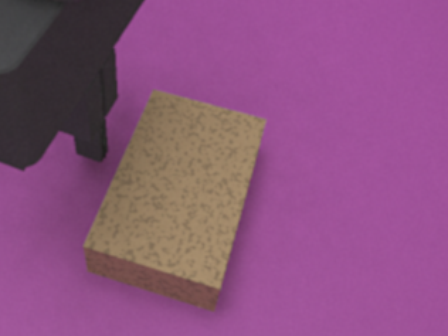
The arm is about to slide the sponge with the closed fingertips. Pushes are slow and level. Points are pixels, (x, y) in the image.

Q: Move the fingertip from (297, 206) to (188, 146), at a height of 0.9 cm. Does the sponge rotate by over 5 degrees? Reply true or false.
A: true
